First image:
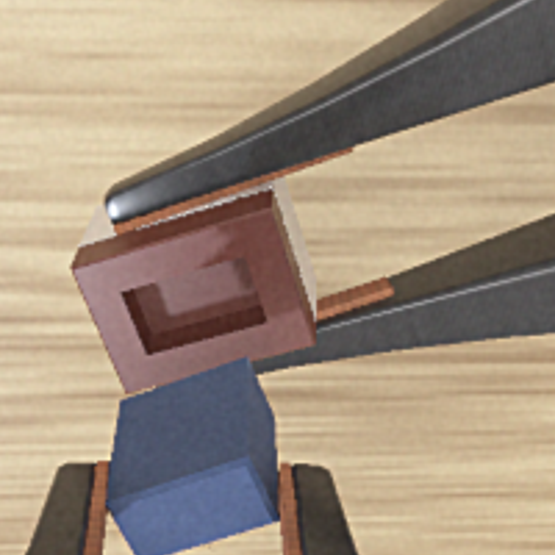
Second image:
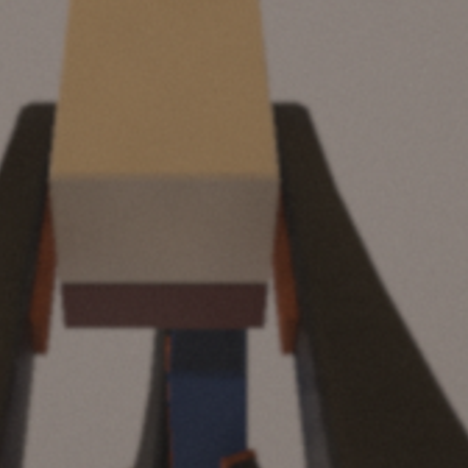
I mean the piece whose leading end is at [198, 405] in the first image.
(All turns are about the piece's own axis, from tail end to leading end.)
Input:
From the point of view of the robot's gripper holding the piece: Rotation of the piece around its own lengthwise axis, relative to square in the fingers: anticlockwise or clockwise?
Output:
Anticlockwise
